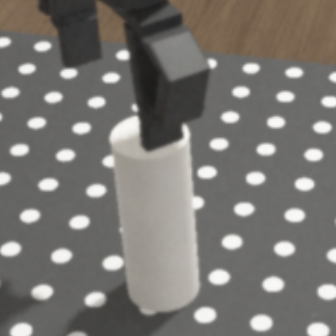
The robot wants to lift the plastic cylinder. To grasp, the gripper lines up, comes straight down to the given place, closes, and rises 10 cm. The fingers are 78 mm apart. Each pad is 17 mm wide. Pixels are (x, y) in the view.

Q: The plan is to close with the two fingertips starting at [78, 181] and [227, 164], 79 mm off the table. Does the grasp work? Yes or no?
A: Yes
